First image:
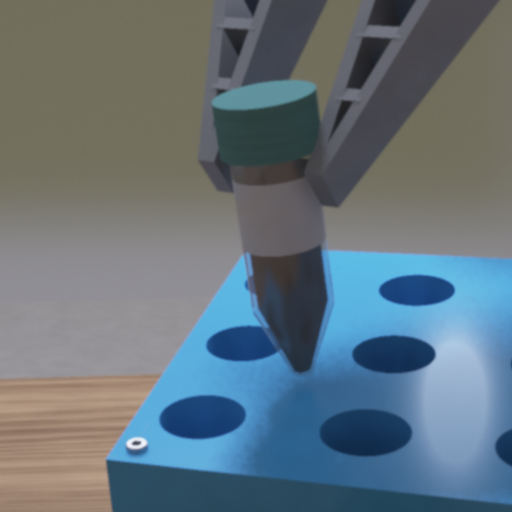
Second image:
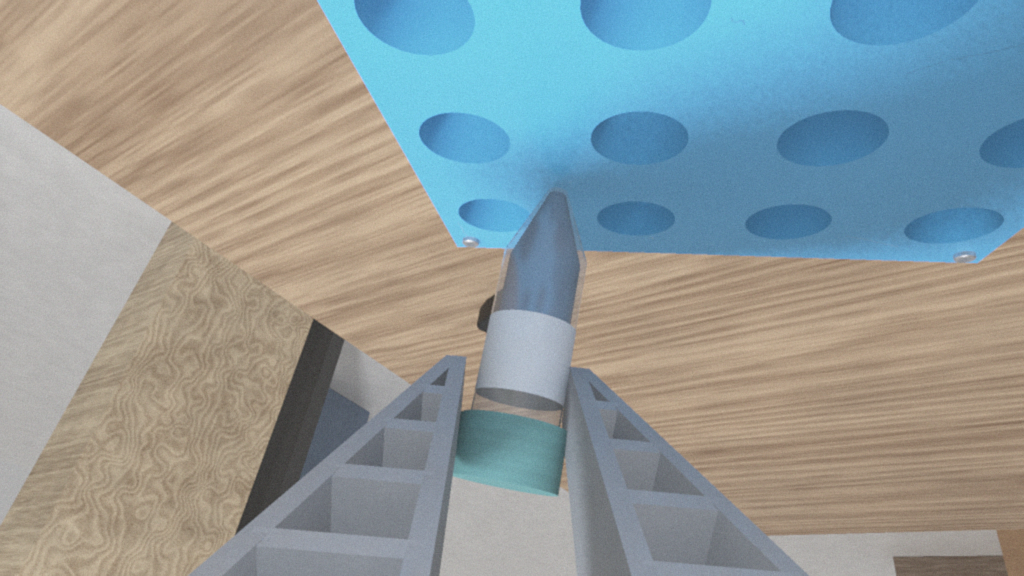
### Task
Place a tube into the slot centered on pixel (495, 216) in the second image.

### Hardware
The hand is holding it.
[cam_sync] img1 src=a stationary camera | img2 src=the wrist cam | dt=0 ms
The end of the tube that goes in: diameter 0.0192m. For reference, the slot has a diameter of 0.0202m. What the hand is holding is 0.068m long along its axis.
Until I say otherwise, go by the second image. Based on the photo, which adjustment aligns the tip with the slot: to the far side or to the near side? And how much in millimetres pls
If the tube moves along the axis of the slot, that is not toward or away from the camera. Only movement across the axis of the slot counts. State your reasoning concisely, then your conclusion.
The second image: tip at [558, 192], slot at [495, 216]
The first image: tip at [302, 371], slot at [202, 416]
Let g be the gap along the axis, d the offset away from the second image's camera, and s the offset to the right in the second image
s ≈ 15.3 mm
In the second image it looks -7.4 mm out along the axis: 0.9 g + 0.43 d - 0.02 s = -7.4
In the first image it looks 8.7 mm out along the axis: 0.87 g - 0.43 d - 0.25 s = 8.7
Solving: g = 3.1 mm, d = -22.9 mm
Answer: 22.9 mm to the far side

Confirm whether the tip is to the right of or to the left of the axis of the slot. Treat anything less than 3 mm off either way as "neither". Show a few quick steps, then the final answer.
Tip at [558, 192], slot at [495, 216]
Gap along the axis ≈ 3.0 mm
Pushed straight in, it lands at [559, 181]
Its miss has a component of 59.6 px right
Scale that way ≈ 3.9 px/mm
Offset = 59.6 / 3.9 = 15.3 mm
Answer: right

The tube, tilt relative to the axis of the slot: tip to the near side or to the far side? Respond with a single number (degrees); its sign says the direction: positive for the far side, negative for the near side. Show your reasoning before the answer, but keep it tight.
Tip at [558, 192]
50 mm back along its center line: [519, 397]
If it were straight, that would be at [539, 401]
The difference has a component of 0.1 px to the near side
At about 0.86 px/mm, that's 0.1 / 0.86 = 0.1 mm
Its tail end leans asin(0.1 / 50) = 0° that way
Answer: 0

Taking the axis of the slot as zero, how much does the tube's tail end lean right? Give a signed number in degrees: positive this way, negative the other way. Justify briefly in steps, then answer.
Tip at [558, 192]
50 mm back along its center line: [519, 397]
If it were straight, that would be at [539, 401]
The difference has a component of 20.9 px left
At about 4.7 px/mm, that's 20.9 / 4.7 = 4.4 mm
Its tail end leans asin(4.4 / 50) = 5° that way, so its tip points right
Answer: -5

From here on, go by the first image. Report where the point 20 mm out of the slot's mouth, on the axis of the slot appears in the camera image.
[195, 339]

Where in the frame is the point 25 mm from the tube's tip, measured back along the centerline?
[289, 275]

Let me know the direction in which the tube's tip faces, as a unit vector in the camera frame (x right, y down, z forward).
[0.18, 0.92, 0.35]

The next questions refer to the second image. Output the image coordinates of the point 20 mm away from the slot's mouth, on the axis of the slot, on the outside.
[486, 284]

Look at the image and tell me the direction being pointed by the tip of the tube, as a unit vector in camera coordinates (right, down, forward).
[0.19, -0.92, 0.34]

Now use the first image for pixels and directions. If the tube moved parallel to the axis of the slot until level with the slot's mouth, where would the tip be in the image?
[303, 382]

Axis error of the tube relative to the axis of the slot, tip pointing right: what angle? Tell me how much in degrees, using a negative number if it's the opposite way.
4

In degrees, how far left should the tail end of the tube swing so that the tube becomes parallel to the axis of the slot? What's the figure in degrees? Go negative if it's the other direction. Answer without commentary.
-4

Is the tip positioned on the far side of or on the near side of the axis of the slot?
far side

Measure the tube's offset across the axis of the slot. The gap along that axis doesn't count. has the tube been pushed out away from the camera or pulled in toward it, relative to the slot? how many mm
pushed out away from the camera, 13.2 mm
